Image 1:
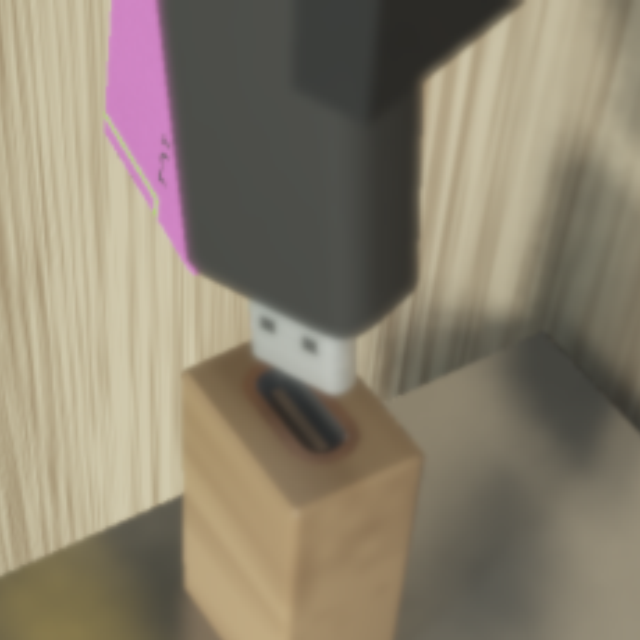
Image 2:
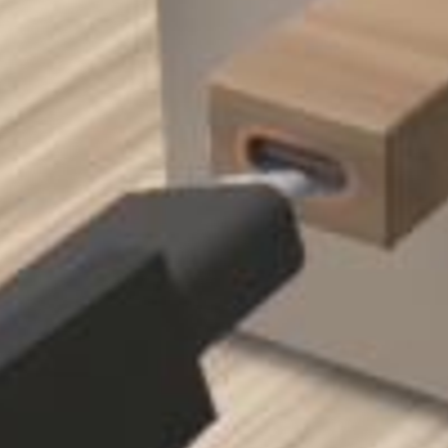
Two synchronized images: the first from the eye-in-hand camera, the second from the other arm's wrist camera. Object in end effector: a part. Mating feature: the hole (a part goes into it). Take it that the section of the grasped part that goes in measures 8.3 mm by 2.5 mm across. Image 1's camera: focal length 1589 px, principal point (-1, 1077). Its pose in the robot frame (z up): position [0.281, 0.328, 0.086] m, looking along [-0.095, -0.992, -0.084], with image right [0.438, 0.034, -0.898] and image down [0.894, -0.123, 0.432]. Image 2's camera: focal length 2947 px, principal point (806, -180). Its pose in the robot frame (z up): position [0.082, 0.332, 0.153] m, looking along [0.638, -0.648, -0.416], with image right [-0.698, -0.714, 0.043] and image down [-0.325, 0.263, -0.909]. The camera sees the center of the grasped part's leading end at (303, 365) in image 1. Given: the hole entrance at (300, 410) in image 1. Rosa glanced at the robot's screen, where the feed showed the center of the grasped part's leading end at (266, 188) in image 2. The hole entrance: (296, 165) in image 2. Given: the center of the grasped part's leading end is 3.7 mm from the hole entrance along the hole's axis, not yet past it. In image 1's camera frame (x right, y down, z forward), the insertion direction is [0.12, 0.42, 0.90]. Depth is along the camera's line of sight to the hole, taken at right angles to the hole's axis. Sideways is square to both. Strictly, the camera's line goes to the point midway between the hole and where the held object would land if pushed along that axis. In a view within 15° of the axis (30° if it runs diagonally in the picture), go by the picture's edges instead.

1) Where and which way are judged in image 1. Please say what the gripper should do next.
Swing the part's rear end 6 deg to the right, pivoting on its leading end. Roll it 18 deg clockwise, as seen from its rear end. Then slide it straight in.
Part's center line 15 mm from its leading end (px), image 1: (293, 153)
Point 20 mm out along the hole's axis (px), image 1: (319, 135)
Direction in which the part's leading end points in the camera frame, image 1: [0.21, 0.44, 0.87]
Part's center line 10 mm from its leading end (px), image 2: (190, 248)
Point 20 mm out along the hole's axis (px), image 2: (125, 298)
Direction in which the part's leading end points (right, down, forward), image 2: [0.37, -0.31, 0.88]
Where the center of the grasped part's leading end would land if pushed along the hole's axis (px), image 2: (296, 165)
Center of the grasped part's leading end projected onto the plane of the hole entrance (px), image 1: (300, 409)
